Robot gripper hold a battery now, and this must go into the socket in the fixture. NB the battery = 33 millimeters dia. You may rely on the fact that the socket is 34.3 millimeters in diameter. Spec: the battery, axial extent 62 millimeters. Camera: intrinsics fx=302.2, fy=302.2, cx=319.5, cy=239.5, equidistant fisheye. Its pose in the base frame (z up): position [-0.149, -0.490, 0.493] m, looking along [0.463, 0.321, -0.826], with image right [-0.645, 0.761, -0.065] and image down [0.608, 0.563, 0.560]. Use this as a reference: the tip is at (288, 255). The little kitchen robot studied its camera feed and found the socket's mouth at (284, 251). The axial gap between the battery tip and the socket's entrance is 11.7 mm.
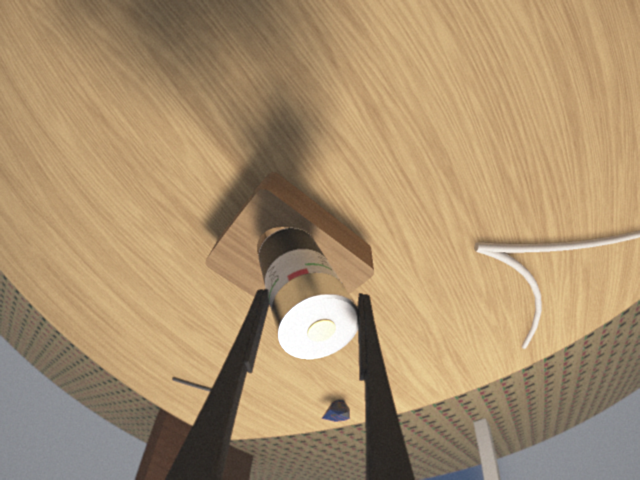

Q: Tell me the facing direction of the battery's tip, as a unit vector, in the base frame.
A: [0.32, -0.18, -0.93]
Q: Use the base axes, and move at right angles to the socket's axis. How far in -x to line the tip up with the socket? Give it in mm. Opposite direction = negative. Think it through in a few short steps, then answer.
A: Move right ≈ -2.4 mm, along [-0.42, 0.91, 0.00]
Move away from the camera ≈ 7.5 mm, along [0.91, 0.42, 0.00]
x: -2.4 × -0.42 + 7.5 × 0.91 = 7.8 mm
Answer: -7.8
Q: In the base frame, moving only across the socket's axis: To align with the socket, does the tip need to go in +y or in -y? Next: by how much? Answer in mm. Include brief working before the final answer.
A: Move right ≈ -2.4 mm, along [-0.42, 0.91, 0.00]
Move away from the camera ≈ 7.5 mm, along [0.91, 0.42, 0.00]
y: -2.4 × 0.91 + 7.5 × 0.42 = 1.0 mm
Answer: +y, 1.0 mm
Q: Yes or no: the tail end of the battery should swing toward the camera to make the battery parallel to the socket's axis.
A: No
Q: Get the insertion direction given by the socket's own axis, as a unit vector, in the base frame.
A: [0.00, 0.00, -1.00]
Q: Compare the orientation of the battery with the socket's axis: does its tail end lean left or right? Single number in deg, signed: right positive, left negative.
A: 18
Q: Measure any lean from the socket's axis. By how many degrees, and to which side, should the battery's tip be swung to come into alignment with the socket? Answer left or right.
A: 18 degrees, right
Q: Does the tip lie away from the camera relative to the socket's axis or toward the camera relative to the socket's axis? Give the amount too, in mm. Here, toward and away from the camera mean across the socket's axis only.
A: Toward, 7.5 mm
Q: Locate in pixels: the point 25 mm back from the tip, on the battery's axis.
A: (298, 279)
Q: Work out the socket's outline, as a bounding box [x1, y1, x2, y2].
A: [256, 227, 313, 273]
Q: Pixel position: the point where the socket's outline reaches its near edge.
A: (290, 228)
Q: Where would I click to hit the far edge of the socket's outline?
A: (279, 272)
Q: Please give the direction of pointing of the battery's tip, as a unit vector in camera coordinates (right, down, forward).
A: [-0.29, -0.42, 0.86]
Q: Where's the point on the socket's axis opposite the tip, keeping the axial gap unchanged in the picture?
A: (281, 264)
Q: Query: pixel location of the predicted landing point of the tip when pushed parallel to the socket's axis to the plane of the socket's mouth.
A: (291, 243)
